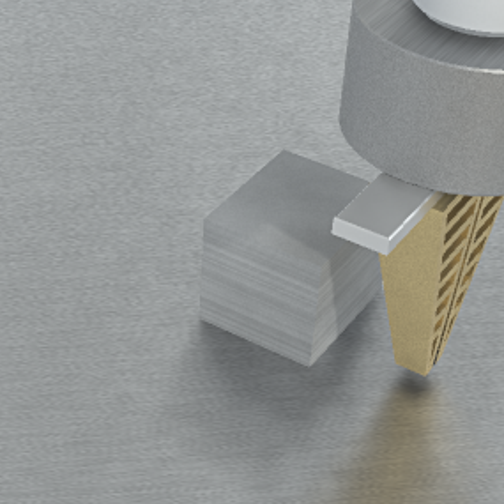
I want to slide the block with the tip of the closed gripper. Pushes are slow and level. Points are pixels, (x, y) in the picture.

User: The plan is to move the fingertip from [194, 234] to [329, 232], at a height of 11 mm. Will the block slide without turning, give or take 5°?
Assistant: No
